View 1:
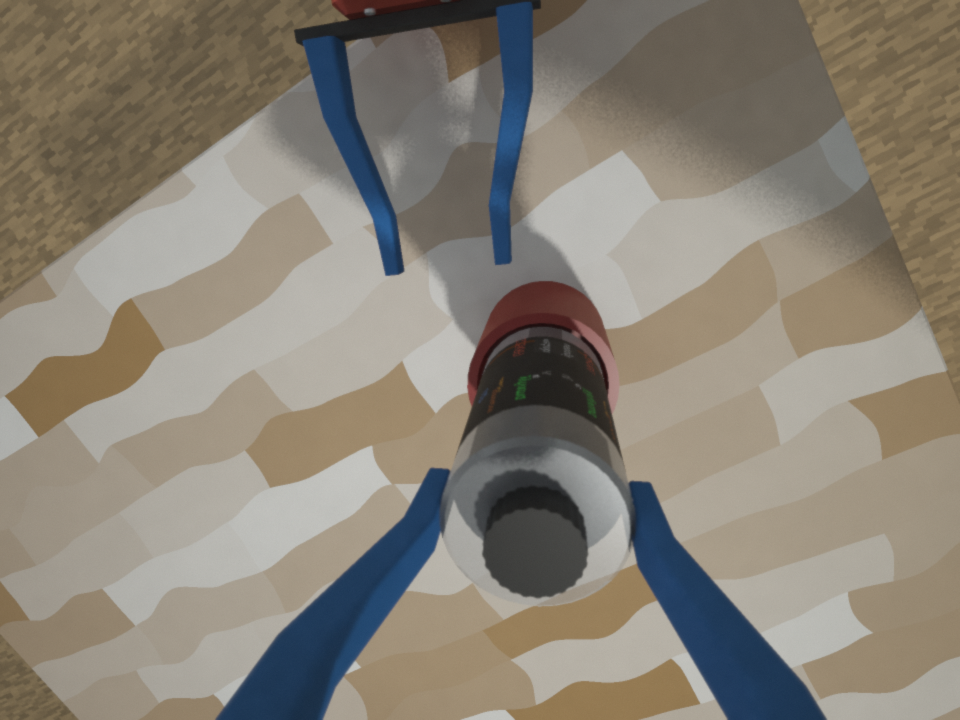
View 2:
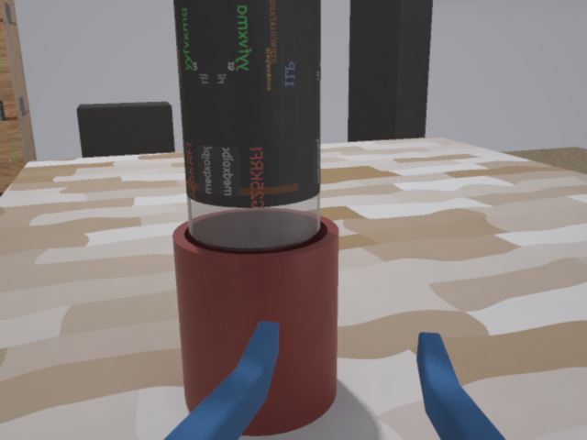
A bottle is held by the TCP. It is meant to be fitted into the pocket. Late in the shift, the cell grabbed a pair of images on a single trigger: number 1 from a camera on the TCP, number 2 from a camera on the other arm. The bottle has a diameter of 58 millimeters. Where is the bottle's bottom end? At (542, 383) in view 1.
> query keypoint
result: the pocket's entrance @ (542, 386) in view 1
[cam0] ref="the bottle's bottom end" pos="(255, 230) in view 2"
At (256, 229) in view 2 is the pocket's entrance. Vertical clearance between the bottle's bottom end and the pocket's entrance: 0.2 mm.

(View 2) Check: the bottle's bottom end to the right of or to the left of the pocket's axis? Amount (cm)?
Left, 0.06 cm
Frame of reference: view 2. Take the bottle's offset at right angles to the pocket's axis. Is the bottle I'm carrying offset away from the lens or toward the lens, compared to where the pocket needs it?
It's offset toward the lens.
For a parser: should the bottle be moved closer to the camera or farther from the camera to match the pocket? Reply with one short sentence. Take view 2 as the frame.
It should be moved farther from the camera.
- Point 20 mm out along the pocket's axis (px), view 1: (541, 402)
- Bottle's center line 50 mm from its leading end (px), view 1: (540, 425)
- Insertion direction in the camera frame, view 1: [0.11, -0.31, 0.94]
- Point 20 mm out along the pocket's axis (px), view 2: (255, 186)
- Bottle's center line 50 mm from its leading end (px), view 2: (251, 117)
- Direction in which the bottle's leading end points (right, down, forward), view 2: [0.01, 0.96, 0.29]
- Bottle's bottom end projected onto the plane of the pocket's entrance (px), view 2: (255, 230)
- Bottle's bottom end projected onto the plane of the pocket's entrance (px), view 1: (542, 383)
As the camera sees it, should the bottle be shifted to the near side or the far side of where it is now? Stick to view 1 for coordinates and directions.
the far side
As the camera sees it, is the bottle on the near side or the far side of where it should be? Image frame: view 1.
the near side
